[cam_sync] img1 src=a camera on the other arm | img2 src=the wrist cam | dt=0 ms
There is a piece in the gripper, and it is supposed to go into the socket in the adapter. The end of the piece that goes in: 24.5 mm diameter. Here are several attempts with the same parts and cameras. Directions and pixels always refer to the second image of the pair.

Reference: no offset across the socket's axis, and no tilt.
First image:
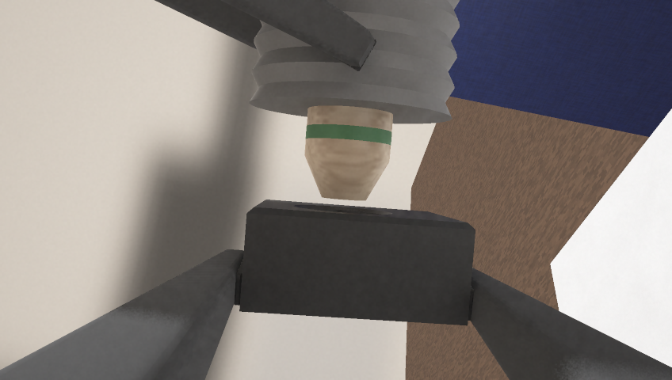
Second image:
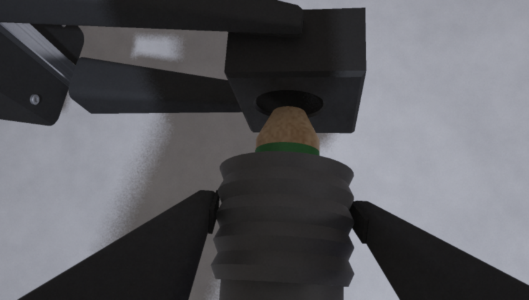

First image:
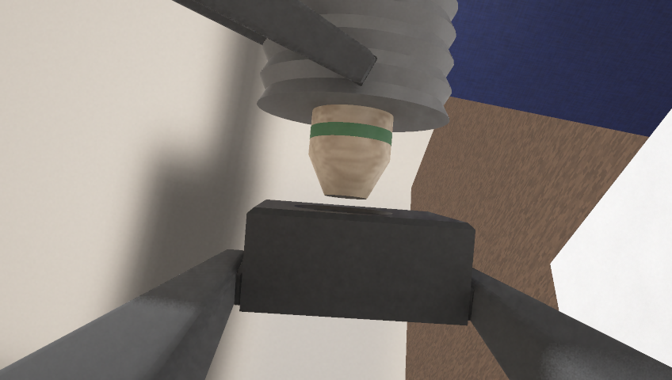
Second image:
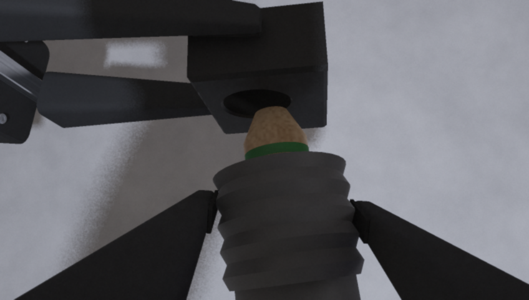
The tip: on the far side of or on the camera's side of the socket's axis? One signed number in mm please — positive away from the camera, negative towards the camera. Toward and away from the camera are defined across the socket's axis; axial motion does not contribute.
0.3
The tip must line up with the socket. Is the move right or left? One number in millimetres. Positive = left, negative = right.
5.3
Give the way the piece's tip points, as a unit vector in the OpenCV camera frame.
[-0.13, -0.95, 0.29]
